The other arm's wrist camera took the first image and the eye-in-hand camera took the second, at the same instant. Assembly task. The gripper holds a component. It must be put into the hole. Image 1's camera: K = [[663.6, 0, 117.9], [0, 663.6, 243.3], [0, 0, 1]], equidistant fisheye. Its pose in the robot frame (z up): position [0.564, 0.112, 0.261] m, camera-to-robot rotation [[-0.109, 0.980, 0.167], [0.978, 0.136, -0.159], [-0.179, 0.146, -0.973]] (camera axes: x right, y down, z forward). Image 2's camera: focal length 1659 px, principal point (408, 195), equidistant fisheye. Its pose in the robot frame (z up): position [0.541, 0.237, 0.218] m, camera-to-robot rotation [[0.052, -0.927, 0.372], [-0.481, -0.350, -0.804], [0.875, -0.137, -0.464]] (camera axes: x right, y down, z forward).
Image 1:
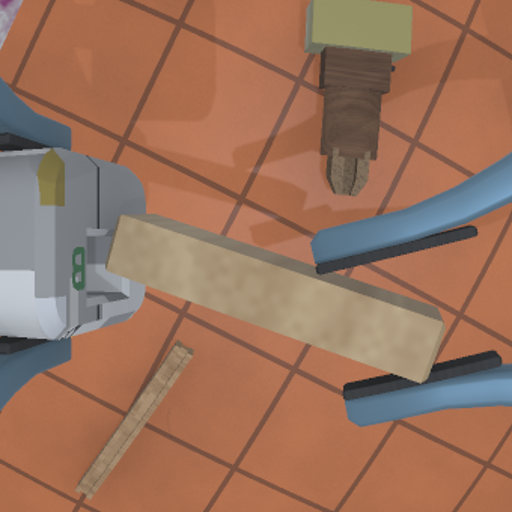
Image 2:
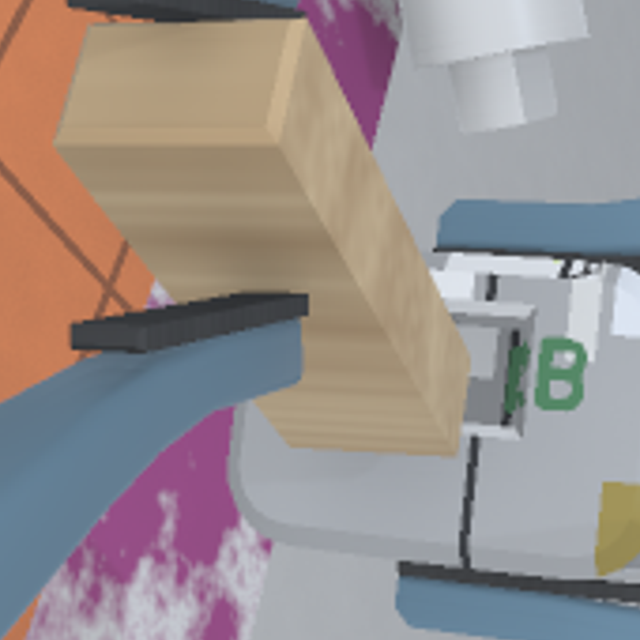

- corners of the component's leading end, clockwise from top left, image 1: (117, 217), (149, 216), (137, 258), (105, 264)
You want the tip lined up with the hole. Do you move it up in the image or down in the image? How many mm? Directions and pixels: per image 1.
5 mm down
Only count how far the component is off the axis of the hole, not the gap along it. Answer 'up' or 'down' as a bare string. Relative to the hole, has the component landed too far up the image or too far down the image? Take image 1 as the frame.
up
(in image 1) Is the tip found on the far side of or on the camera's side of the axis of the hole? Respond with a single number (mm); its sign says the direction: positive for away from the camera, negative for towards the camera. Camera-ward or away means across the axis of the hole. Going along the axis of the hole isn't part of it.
4
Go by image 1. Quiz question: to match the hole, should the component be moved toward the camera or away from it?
Toward it
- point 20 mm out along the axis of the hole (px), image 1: (210, 267)
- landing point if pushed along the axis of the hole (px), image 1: (118, 239)
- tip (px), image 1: (128, 239)
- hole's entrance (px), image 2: (432, 364)
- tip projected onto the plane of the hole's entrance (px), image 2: (389, 408)
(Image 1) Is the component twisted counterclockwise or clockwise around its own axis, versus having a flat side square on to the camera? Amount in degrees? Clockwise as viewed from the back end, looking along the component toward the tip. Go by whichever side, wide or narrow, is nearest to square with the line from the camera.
9 deg counterclockwise
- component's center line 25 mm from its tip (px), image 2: (315, 300)
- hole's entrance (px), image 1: (109, 265)
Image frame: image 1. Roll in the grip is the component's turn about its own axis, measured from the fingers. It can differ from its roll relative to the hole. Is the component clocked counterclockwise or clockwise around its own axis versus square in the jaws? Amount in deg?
1 deg clockwise
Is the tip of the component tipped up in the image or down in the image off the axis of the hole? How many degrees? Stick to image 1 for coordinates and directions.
18 deg up
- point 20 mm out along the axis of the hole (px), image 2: (372, 339)
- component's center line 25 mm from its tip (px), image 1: (246, 279)
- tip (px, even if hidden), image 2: (382, 406)
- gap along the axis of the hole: 2 mm
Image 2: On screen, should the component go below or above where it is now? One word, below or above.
above
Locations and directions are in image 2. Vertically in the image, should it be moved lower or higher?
Higher
